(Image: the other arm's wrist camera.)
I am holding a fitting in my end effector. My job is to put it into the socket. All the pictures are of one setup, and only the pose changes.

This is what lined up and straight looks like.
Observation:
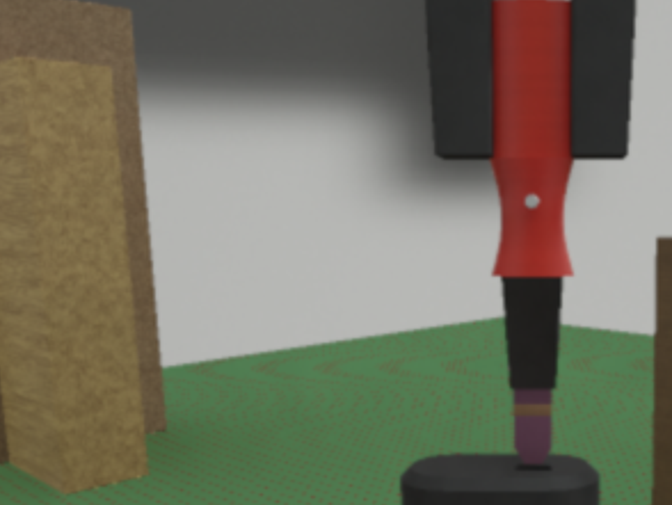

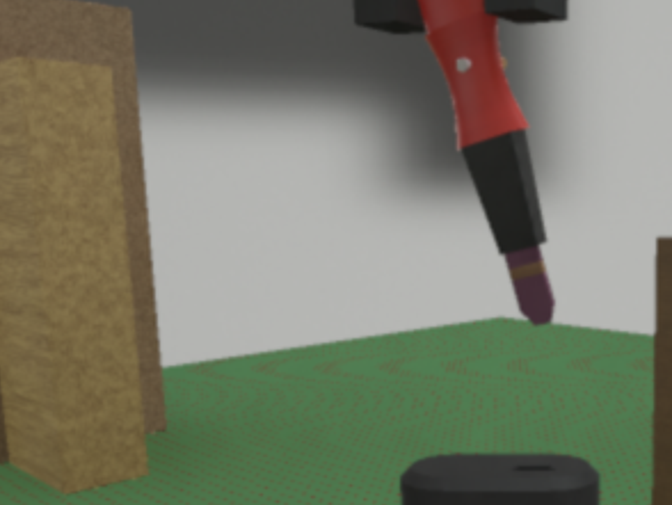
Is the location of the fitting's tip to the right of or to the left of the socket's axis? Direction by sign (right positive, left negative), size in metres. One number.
0.0020
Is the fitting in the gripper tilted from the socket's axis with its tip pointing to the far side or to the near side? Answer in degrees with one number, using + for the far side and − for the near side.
0

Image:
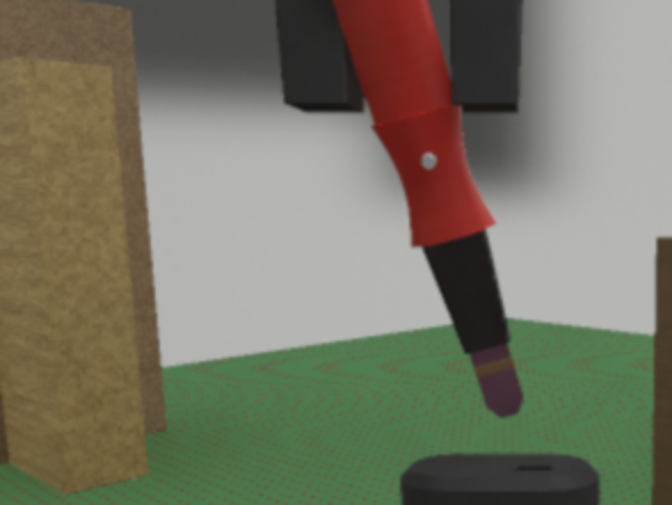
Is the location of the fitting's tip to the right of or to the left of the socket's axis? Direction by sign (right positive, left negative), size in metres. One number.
-0.0039
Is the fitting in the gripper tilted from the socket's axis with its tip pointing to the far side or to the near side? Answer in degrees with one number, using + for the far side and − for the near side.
13

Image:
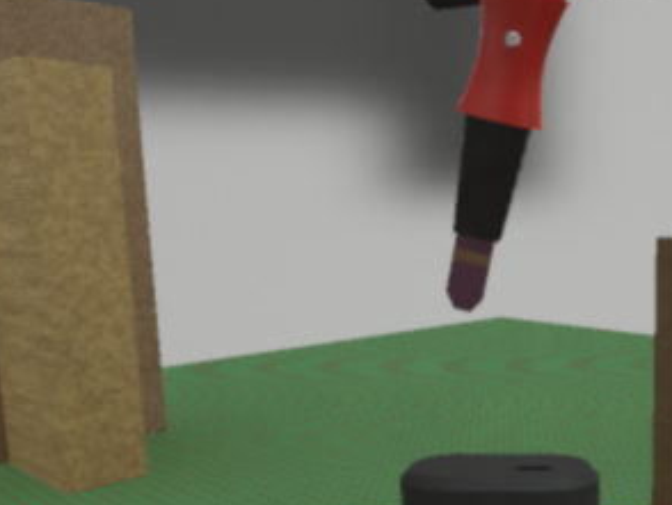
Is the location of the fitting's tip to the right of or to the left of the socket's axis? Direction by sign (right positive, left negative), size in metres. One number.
-0.0114
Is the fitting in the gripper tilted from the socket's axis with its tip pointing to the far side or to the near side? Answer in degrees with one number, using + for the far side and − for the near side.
13

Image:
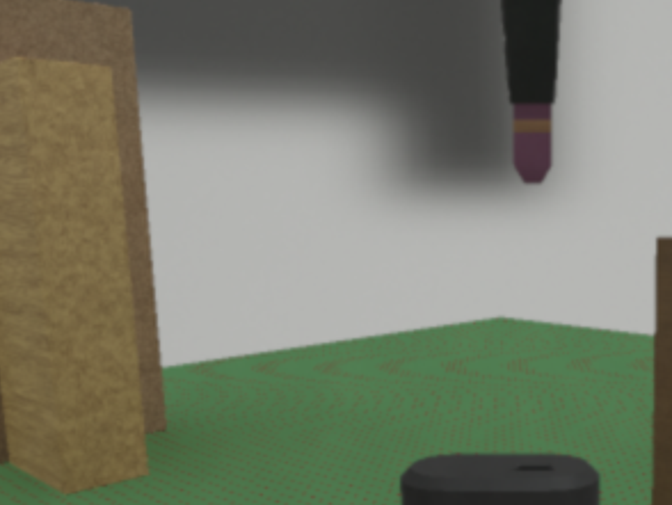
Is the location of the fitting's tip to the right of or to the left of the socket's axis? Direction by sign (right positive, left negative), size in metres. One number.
0.0001
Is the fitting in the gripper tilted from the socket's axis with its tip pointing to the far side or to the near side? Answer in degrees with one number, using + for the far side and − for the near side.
6

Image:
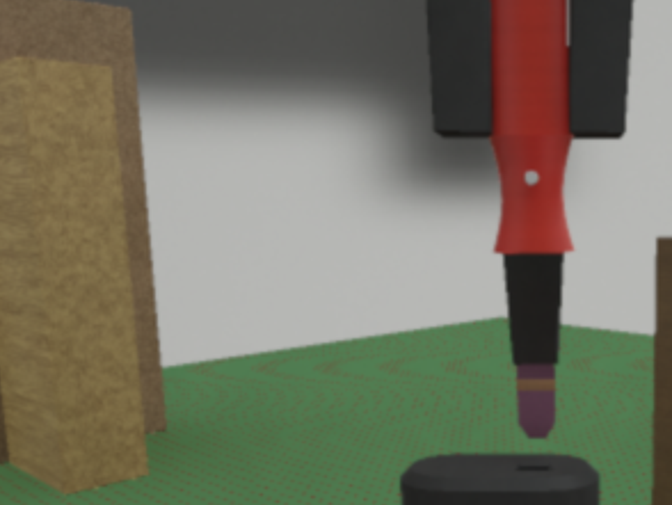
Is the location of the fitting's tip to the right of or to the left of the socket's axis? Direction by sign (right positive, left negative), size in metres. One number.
0.0007
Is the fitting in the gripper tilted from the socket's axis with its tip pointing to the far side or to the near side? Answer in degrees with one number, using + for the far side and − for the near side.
0
